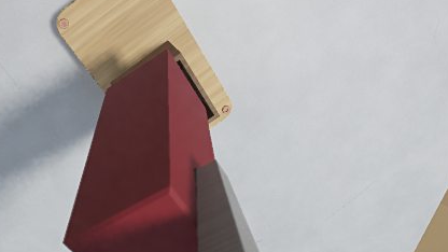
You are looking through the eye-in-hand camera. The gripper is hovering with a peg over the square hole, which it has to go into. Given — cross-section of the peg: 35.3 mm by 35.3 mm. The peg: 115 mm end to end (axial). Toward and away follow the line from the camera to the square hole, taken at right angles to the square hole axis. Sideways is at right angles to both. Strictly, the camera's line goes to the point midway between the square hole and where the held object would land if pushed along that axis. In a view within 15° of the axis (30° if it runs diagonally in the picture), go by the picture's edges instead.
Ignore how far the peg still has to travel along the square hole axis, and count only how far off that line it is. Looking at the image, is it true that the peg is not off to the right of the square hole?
Yes
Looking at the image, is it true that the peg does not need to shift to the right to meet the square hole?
No
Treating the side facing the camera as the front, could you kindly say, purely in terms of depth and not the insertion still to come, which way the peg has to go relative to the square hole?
Toward the back
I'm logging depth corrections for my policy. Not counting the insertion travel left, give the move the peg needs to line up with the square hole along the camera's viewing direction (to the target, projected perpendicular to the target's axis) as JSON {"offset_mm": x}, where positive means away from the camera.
{"offset_mm": 12.2}
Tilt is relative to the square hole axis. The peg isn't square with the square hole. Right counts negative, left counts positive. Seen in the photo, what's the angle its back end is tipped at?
12°
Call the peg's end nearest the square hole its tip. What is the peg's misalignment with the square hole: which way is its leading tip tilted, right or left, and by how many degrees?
Right, 12 degrees
